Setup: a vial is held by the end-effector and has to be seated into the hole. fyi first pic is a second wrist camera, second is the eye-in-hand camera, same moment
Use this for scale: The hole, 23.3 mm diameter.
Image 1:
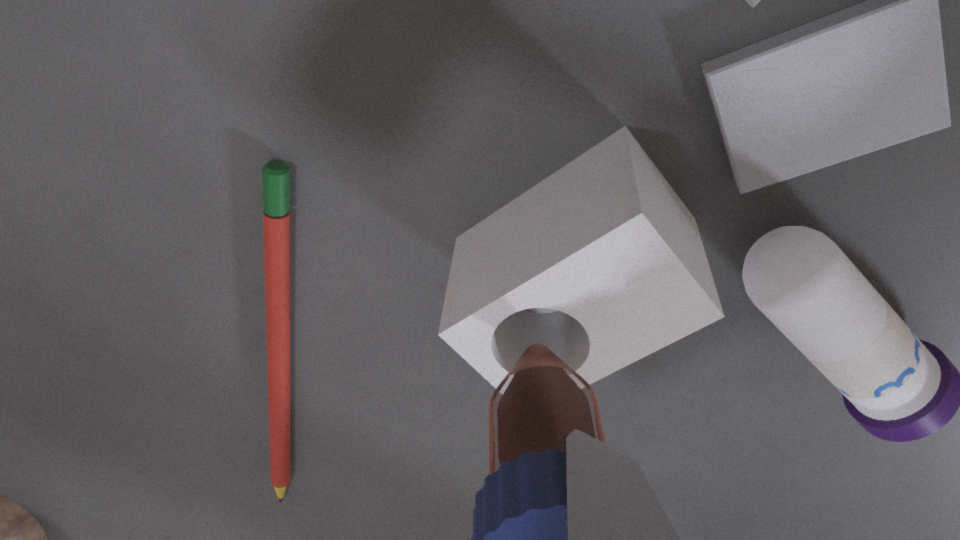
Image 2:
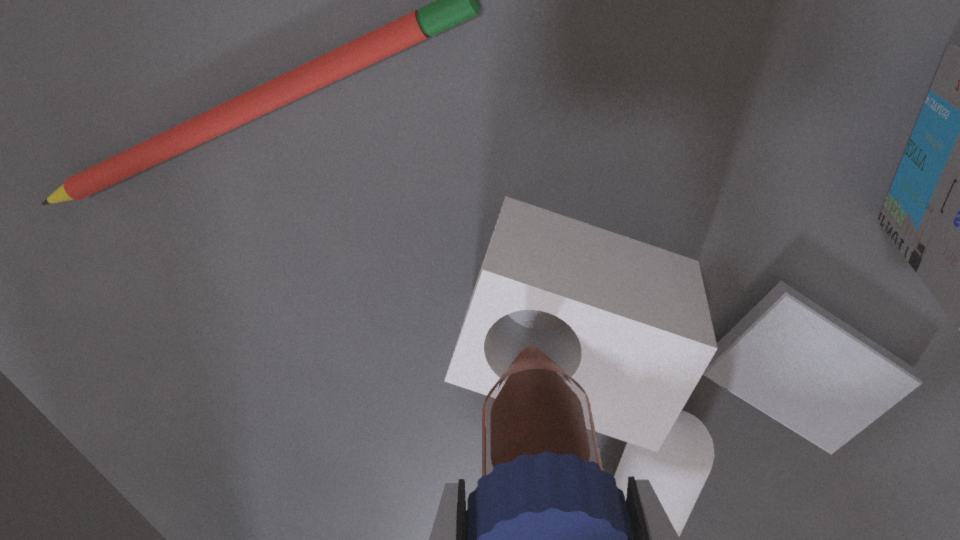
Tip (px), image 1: (537, 353)
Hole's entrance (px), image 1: (540, 346)
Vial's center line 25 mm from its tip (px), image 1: (544, 424)
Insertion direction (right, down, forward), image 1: [0.07, -0.59, 0.81]
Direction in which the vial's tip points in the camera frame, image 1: [0.00, -0.48, 0.88]
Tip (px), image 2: (531, 356)
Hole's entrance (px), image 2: (532, 351)
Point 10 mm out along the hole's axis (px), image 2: (528, 377)
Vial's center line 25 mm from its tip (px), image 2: (537, 427)
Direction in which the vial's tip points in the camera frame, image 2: [0.00, -0.48, 0.88]
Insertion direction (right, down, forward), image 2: [0.15, -0.48, 0.86]
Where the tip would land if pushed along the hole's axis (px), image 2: (532, 348)
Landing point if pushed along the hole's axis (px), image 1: (537, 344)
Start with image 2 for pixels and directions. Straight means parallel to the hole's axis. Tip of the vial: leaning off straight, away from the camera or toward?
Away
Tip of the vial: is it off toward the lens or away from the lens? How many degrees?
Away from the lens, 2°
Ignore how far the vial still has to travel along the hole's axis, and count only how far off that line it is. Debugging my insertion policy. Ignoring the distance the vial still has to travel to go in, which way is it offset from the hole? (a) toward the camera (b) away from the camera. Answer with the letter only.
a
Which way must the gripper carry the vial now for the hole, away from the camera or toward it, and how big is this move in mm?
Away from the camera, 0.9 mm.
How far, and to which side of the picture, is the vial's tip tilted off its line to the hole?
8° to the left
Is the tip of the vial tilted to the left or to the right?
The tip is tilted to the left.
